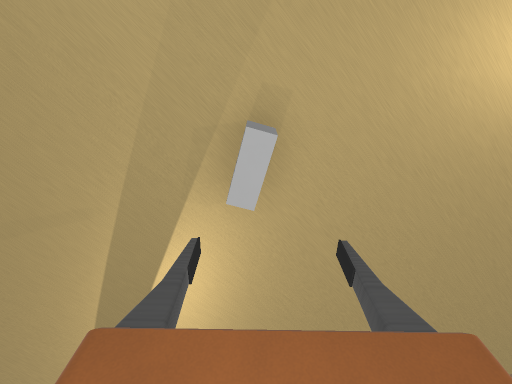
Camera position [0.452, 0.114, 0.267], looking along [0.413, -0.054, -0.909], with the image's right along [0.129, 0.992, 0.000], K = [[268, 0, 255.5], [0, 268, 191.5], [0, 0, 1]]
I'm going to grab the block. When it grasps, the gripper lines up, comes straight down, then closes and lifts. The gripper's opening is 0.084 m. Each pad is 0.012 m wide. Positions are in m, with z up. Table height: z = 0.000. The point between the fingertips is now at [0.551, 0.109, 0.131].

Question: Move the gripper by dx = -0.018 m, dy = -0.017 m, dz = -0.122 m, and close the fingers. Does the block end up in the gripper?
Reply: Yes
